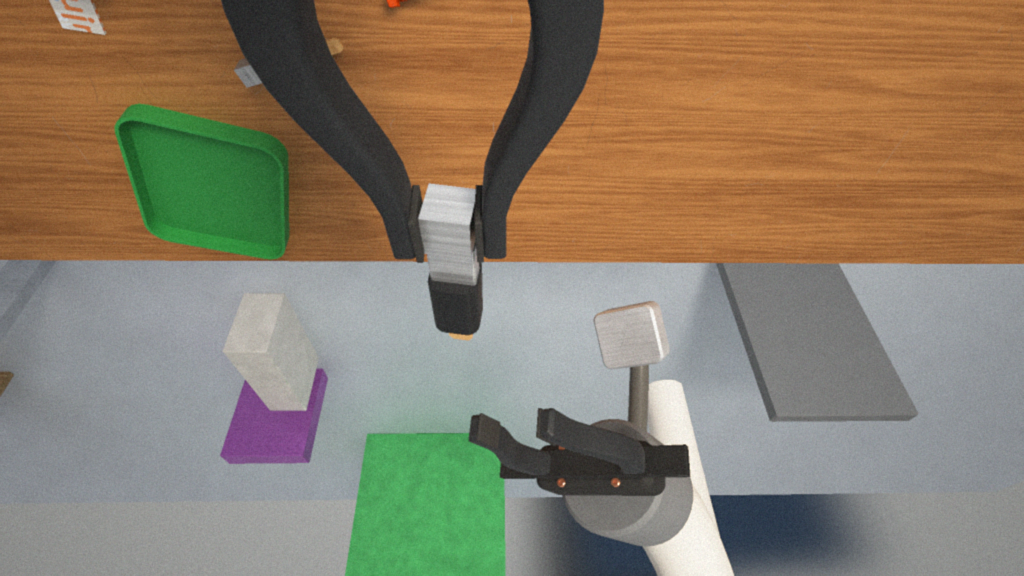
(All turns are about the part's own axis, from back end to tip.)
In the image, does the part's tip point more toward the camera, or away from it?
Away
